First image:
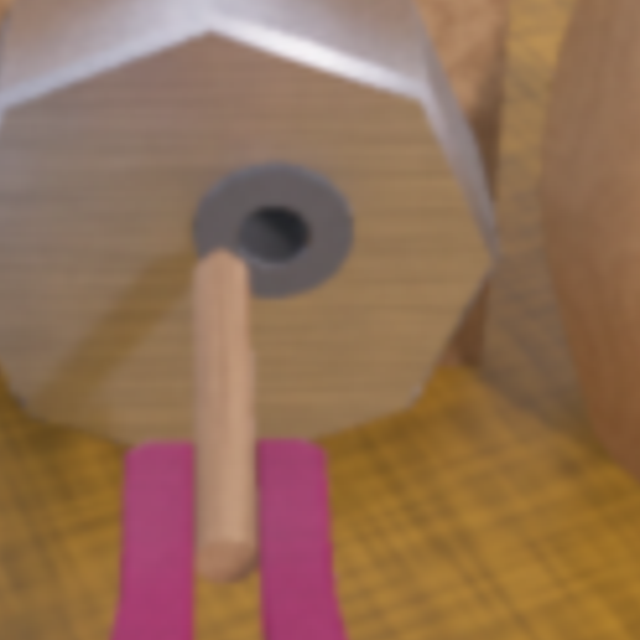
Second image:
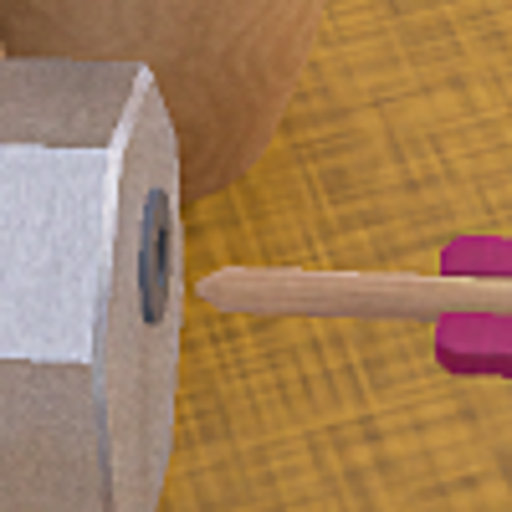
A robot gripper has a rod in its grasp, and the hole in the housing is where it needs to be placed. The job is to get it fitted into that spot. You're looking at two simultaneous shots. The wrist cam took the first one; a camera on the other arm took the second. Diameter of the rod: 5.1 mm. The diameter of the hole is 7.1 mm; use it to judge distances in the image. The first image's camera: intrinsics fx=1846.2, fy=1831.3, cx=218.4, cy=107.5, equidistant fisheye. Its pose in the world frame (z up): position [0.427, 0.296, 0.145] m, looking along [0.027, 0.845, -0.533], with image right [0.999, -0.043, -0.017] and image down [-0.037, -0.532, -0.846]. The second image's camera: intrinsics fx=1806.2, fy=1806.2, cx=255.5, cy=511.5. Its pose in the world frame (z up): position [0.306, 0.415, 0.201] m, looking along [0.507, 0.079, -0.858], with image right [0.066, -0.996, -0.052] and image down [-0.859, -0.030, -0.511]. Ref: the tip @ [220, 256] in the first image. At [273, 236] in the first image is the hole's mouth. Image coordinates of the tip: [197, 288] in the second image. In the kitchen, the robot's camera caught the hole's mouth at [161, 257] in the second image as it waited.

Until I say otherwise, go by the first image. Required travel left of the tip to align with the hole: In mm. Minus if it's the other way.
-5

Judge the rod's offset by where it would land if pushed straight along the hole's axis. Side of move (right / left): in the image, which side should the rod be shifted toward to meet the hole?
Right

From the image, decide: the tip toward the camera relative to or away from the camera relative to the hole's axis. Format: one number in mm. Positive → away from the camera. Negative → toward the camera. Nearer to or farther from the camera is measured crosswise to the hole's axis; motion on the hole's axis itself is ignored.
-1

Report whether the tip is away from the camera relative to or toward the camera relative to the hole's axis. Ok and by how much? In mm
toward, 1 mm
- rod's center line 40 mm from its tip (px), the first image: [226, 555]
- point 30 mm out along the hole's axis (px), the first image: [285, 440]
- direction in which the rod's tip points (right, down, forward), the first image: [-0.01, -0.53, 0.85]
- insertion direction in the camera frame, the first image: [-0.01, -0.53, 0.85]
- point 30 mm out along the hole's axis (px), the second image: [420, 268]
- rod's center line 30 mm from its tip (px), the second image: [463, 300]
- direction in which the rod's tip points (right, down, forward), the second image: [-0.99, -0.06, 0.09]
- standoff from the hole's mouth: 5 mm
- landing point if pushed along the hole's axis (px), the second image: [154, 286]
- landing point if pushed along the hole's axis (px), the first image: [219, 226]
